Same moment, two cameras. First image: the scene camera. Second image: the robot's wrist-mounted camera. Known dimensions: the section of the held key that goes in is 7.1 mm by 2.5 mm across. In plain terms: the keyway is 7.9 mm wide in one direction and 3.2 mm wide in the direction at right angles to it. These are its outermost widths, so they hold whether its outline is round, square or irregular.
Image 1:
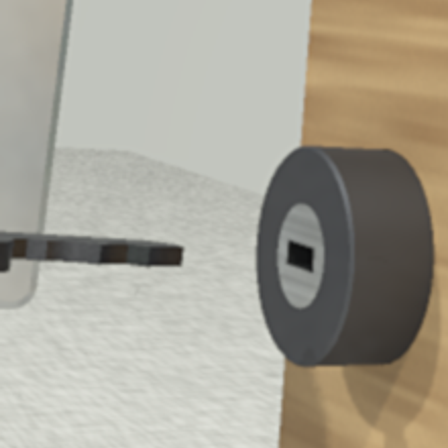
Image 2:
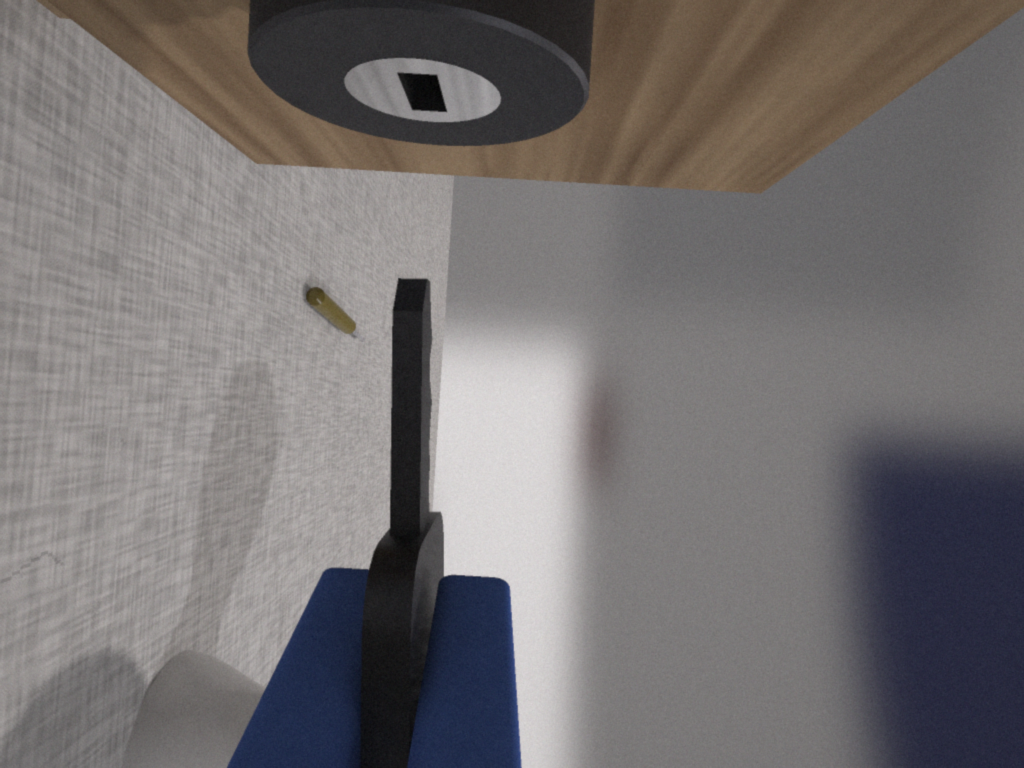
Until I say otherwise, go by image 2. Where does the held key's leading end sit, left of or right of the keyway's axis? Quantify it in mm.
0 mm
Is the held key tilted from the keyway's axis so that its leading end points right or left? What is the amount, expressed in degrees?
2° left
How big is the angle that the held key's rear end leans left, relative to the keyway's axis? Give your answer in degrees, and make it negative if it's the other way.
-2
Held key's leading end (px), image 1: (179, 255)
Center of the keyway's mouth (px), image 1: (300, 256)
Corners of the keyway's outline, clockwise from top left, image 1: (288, 239), (315, 247), (313, 273), (286, 264)
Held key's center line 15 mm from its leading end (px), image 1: (52, 248)
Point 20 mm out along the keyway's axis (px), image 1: (143, 254)
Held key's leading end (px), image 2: (414, 280)
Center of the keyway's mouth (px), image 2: (423, 93)
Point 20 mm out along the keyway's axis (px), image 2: (410, 328)
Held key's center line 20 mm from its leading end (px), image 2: (411, 509)
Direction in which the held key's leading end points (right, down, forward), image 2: [0.02, -1.00, -0.02]
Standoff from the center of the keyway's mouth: 16 mm
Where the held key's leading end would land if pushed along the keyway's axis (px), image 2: (425, 96)
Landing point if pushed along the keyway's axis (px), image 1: (303, 256)
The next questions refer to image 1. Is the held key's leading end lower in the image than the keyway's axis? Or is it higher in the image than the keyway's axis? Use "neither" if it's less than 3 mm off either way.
neither
